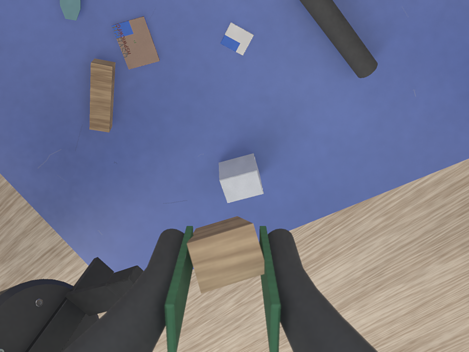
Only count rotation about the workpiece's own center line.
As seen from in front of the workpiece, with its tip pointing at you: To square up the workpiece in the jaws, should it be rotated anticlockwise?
yes

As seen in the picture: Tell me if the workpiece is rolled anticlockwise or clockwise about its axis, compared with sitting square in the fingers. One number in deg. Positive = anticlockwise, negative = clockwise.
+16.5

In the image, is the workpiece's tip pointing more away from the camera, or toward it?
away
